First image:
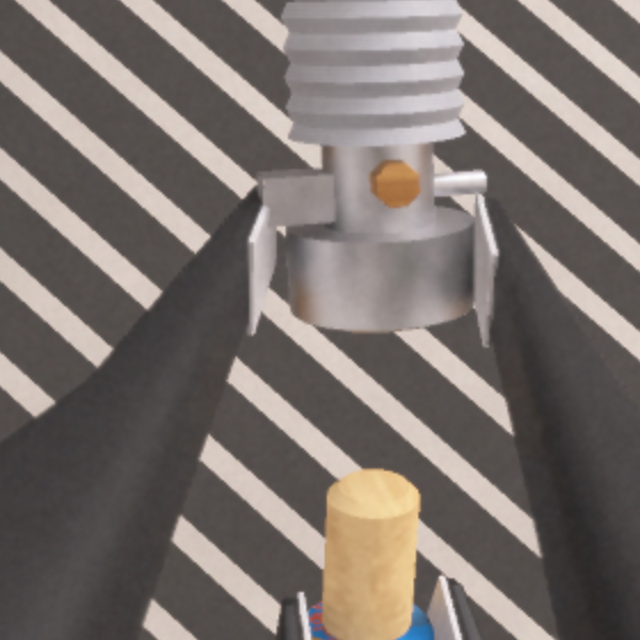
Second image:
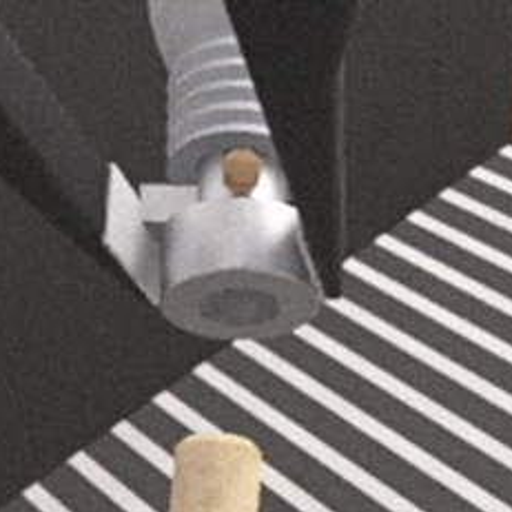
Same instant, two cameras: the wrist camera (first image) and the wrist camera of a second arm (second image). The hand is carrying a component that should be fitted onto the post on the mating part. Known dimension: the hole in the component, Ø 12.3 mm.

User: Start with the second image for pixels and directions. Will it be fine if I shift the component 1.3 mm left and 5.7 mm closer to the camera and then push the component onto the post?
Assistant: No. Swing the component's back end 4° right and 4° closer to the camera, pivoting on its leading end. Then make that move, and slide it straight on.
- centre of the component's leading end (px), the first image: [383, 305]
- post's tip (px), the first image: [374, 485]
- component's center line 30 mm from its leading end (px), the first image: [374, 59]
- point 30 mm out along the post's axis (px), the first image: [387, 251]
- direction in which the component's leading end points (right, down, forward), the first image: [0.02, 0.98, 0.21]
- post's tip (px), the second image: [219, 442]
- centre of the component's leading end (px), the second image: [239, 307]
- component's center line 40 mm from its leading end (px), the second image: [238, 62]
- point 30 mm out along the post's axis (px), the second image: [236, 232]
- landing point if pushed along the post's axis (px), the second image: [228, 453]
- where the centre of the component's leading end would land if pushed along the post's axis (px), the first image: [374, 463]
